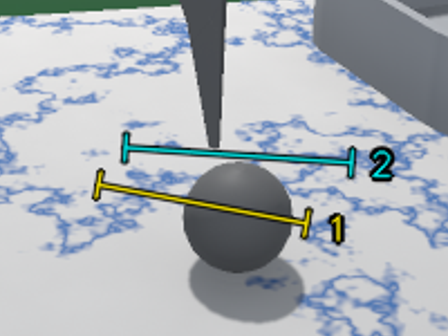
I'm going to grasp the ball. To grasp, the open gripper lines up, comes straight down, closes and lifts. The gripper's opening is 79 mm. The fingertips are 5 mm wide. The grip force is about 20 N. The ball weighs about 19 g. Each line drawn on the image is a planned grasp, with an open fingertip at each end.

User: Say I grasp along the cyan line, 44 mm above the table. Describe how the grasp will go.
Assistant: The fingers miss it, and close on air.
